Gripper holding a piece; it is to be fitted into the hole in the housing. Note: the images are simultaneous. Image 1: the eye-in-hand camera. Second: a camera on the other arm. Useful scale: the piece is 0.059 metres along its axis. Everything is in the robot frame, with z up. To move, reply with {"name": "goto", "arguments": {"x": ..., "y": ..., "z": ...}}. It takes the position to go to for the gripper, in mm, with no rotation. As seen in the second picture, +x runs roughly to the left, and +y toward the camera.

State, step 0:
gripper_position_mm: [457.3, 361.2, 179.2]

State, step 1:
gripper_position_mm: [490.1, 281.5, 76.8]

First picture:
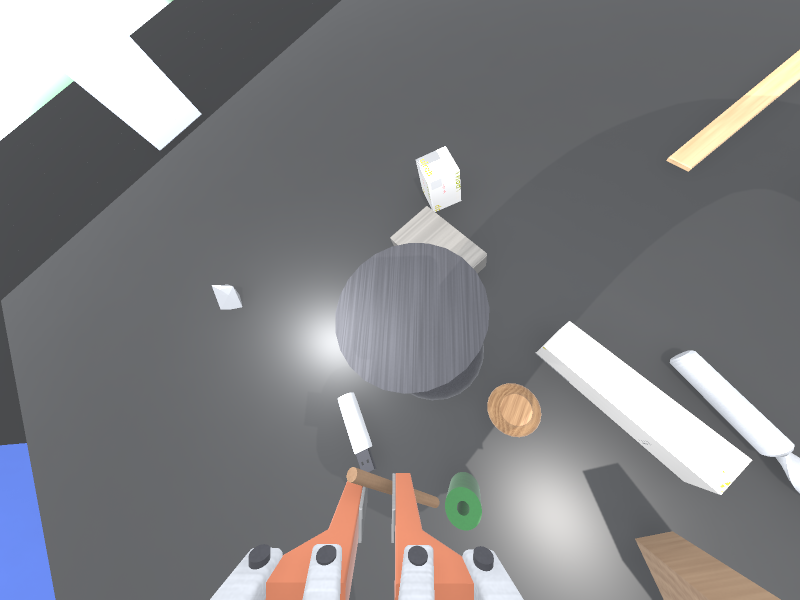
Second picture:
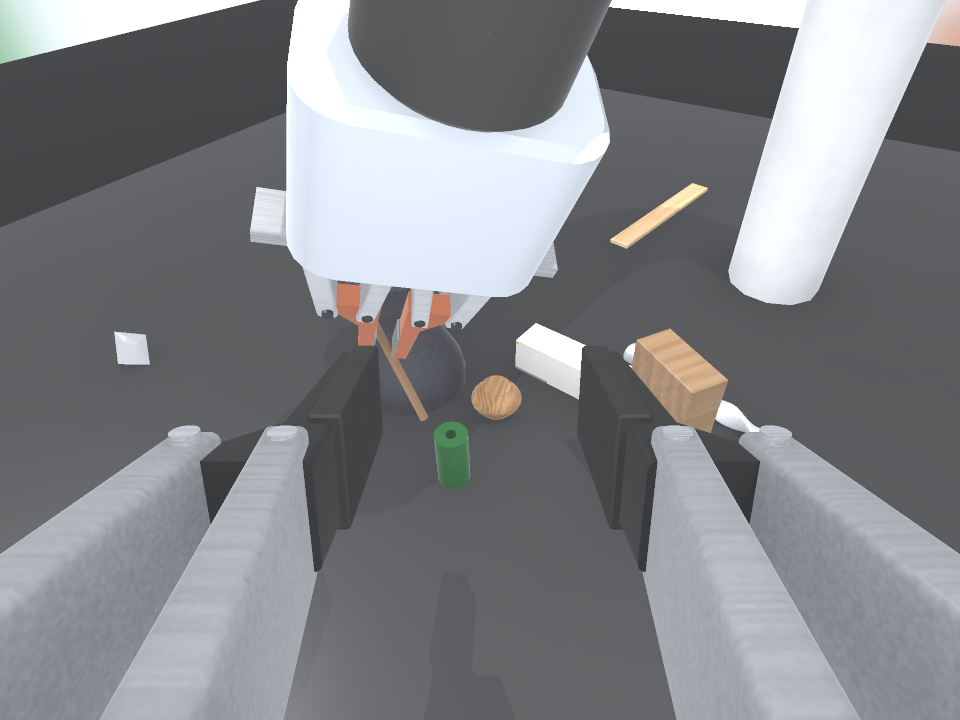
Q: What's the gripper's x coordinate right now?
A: 490.1 mm

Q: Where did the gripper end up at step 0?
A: [457.3, 361.2, 179.2]

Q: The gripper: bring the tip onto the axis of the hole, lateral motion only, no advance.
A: {"name": "goto", "arguments": {"x": 478.3, "y": 284.6, "z": 76.8}}
